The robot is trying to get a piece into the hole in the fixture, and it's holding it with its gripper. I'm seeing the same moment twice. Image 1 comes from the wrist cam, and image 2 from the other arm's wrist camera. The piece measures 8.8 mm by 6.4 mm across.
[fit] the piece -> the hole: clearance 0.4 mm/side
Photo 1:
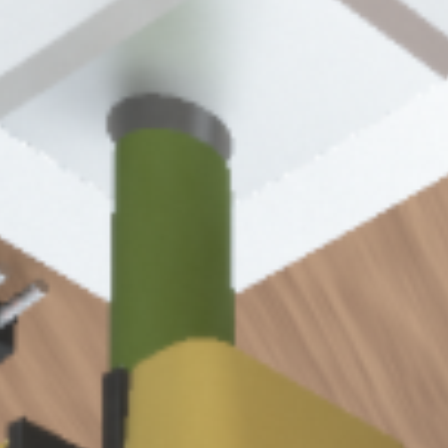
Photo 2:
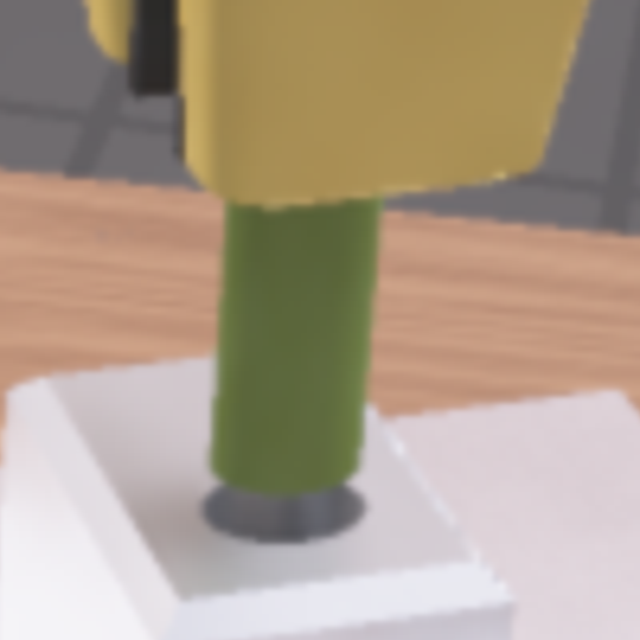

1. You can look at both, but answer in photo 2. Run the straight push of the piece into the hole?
Yes. It's lined up and straight, so slide it straight in.
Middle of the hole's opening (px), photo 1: [169, 135]
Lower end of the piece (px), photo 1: [172, 166]
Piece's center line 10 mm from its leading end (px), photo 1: [172, 289]
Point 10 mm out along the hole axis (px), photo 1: [169, 256]
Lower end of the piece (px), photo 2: [285, 463]
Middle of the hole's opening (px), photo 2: [283, 507]
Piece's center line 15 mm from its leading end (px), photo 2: [302, 225]
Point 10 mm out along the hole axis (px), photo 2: [295, 351]
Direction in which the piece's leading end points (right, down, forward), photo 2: [-0.02, 0.92, 0.38]
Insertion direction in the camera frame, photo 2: [-0.02, 0.93, 0.38]
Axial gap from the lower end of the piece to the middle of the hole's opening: 2.7 mm
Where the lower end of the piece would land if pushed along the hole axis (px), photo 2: [282, 505]
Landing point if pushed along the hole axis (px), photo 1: [172, 134]
